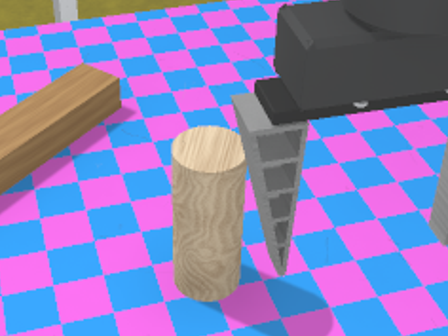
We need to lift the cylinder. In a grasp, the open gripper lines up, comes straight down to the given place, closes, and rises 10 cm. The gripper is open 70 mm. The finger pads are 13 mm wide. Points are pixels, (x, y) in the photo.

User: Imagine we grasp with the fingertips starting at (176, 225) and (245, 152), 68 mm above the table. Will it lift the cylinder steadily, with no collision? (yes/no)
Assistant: yes
